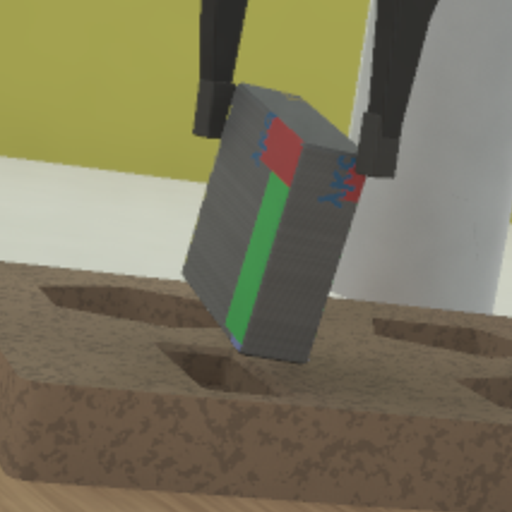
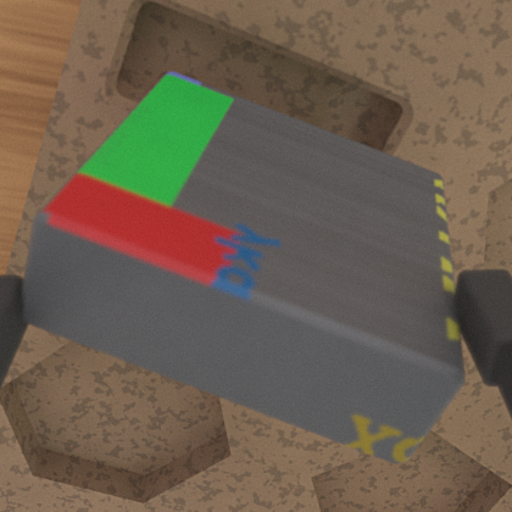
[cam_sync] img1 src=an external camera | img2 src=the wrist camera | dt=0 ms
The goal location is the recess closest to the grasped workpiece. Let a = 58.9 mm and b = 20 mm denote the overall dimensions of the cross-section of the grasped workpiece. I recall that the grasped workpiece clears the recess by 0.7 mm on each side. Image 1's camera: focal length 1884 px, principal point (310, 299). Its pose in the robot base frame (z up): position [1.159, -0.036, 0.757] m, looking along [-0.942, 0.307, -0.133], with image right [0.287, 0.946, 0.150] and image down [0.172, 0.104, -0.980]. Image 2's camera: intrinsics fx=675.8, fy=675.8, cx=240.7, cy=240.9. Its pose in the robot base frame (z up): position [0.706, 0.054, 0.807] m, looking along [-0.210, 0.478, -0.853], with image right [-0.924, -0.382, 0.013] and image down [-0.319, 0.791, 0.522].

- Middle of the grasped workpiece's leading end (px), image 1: (240, 318)
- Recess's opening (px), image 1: (221, 368)
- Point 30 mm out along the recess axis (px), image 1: (237, 258)
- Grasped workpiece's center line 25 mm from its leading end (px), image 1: (266, 233)
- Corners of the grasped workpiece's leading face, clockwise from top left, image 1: (182, 275), (241, 286), (304, 365), (240, 354)
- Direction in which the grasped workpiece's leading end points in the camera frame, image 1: [-0.29, 0.92, 0.28]
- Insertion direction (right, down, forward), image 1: [-0.15, 0.98, 0.13]
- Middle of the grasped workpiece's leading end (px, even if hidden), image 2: (289, 163)
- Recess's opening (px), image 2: (261, 102)
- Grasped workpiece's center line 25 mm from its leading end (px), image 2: (269, 224)
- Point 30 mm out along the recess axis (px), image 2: (267, 162)
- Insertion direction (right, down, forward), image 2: [-0.01, -0.52, 0.85]
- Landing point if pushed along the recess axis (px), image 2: (285, 139)
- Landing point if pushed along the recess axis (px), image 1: (234, 363)
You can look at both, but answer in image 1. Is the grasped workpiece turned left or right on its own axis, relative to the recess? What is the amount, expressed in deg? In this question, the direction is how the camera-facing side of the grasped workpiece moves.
4.6° right
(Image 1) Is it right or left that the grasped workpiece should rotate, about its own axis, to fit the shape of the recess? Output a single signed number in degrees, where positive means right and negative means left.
-4.6
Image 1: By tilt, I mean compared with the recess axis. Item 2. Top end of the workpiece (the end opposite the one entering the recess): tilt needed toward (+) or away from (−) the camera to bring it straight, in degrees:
-9.1°
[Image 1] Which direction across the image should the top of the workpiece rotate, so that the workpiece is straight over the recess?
Left
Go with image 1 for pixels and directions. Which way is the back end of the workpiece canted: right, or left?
It's canted right.
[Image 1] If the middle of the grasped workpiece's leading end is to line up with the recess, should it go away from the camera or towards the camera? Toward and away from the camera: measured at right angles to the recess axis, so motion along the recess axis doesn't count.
Towards
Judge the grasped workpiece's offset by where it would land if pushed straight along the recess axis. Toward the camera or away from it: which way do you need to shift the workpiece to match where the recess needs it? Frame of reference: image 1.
Toward
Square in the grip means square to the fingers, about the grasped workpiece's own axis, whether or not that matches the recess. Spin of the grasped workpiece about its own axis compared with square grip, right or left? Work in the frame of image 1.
Left
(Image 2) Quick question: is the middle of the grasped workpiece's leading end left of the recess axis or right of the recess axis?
Right
